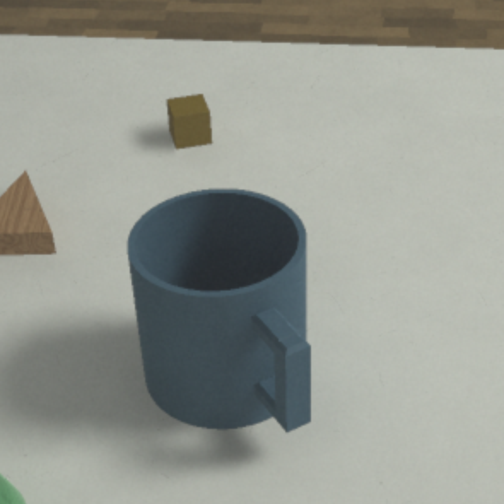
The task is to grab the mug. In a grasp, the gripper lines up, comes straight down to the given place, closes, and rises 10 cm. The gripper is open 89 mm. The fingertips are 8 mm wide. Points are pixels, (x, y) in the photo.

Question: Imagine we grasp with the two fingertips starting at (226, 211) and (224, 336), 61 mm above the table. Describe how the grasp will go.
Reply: It's held firmly, and lifts cleanly.
